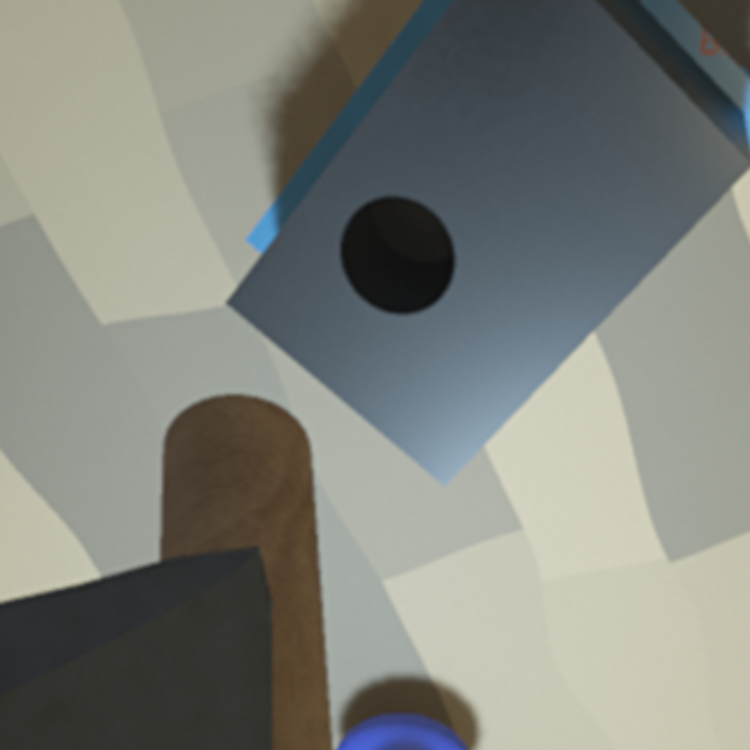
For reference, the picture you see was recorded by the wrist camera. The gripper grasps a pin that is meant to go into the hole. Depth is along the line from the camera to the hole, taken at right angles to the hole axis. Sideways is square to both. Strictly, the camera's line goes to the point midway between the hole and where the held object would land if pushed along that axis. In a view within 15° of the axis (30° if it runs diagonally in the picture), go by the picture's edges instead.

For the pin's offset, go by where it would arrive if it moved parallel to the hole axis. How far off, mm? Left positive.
3.6 mm
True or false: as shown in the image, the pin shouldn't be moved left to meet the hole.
True
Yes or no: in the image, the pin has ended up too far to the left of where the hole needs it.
Yes
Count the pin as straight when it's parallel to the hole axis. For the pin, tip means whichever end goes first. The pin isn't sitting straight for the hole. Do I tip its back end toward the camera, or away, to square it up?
Toward
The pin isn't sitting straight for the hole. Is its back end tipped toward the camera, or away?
Away
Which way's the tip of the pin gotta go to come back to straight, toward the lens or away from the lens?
Away
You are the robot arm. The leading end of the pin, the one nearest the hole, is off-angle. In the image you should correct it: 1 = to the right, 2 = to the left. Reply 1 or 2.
1
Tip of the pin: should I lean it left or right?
Right.
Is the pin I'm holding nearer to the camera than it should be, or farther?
It's farther than it should be.
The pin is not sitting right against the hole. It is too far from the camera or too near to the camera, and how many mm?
Too far from the camera, by 2.9 mm.
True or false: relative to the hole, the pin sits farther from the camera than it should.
True
